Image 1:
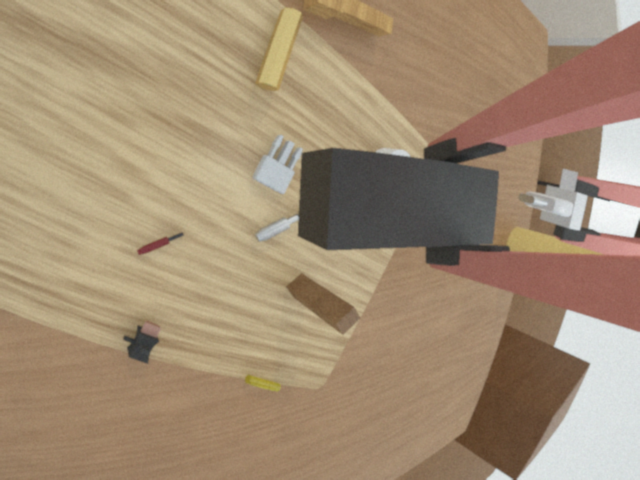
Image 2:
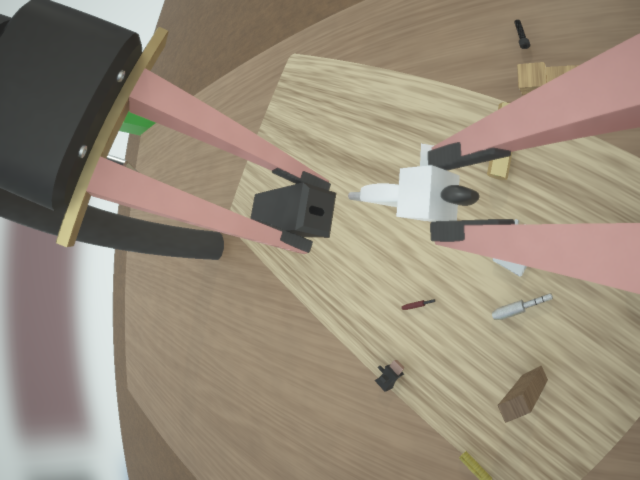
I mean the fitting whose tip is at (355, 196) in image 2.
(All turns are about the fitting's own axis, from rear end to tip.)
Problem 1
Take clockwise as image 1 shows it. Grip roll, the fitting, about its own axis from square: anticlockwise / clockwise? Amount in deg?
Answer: anticlockwise, 5 deg
